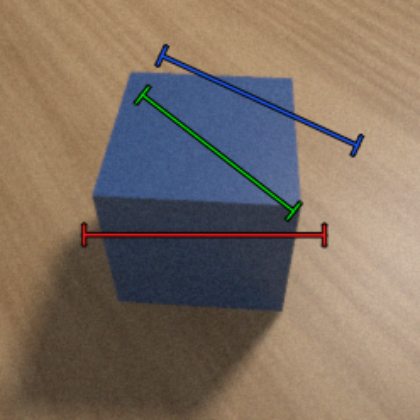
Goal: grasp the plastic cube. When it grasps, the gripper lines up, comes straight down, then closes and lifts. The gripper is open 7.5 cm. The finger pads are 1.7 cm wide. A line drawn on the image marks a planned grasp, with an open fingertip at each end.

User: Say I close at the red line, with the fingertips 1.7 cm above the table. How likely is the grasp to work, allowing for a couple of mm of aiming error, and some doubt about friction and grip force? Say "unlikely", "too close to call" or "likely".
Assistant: likely
